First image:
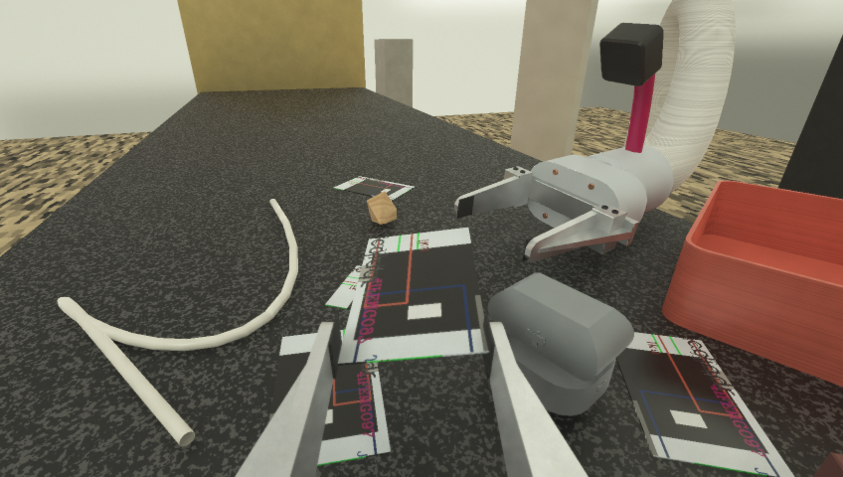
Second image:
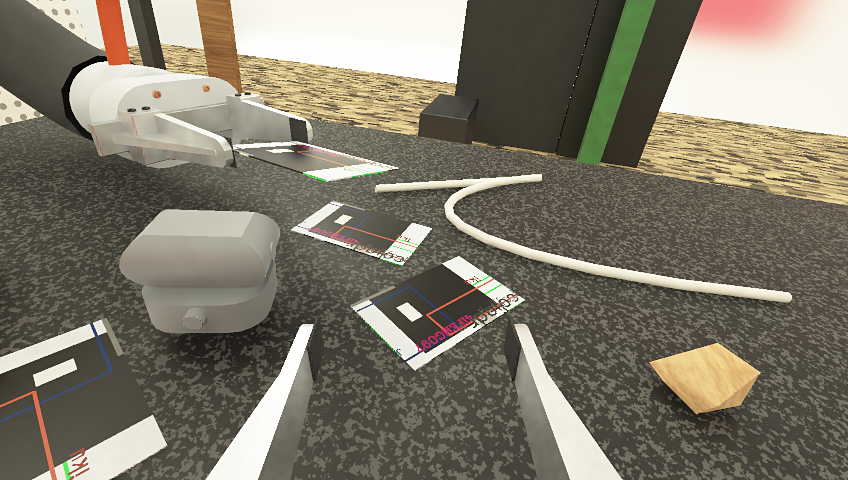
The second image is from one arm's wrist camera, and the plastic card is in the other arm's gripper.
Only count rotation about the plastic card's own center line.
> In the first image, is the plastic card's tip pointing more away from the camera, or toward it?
away
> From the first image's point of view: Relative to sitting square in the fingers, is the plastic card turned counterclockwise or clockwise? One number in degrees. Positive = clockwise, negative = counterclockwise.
-9
